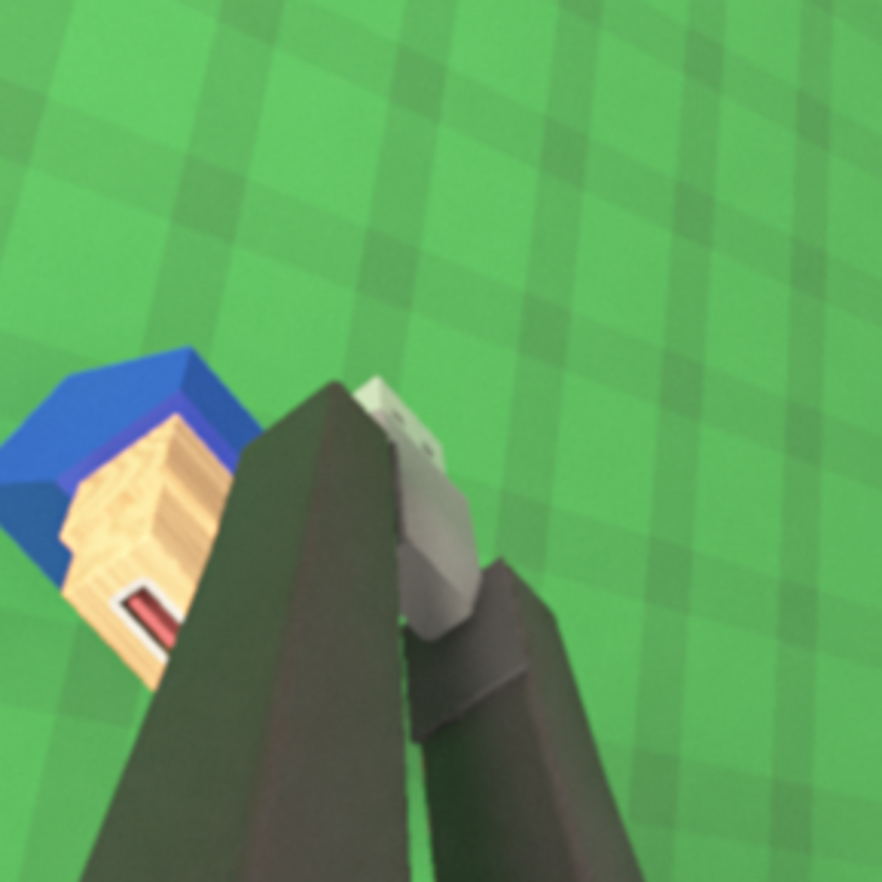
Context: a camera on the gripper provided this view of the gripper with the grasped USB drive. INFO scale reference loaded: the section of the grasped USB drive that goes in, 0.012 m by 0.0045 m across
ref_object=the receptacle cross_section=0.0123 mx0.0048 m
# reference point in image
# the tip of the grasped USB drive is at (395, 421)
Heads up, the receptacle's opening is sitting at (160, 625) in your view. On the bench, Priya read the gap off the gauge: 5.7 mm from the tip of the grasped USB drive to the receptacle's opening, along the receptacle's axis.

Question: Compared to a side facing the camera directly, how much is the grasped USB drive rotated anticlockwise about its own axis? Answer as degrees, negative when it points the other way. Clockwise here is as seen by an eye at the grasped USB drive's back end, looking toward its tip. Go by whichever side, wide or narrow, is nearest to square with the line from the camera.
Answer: 35

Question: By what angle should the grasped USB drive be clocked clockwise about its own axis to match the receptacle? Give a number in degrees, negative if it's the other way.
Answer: 3

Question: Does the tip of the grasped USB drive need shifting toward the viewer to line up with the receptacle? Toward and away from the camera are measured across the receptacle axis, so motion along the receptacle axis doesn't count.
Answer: No

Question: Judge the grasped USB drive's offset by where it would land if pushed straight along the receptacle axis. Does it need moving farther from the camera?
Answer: Yes.

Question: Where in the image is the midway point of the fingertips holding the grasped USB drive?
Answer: (399, 536)

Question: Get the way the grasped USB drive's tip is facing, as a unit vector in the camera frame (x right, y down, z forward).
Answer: [0.06, -0.27, 0.96]

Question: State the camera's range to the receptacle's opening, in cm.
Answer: 18.1 cm

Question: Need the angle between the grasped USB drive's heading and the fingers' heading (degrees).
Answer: 0°

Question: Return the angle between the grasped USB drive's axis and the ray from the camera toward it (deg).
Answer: 28°

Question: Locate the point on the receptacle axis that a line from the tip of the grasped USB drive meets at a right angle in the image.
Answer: (154, 653)

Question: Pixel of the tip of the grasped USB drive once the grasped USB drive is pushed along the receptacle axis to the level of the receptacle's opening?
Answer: (393, 399)
